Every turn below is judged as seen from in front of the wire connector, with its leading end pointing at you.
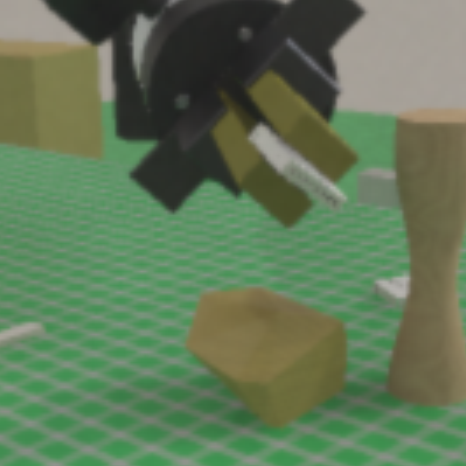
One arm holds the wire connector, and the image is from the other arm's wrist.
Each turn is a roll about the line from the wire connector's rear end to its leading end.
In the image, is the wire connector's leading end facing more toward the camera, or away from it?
toward
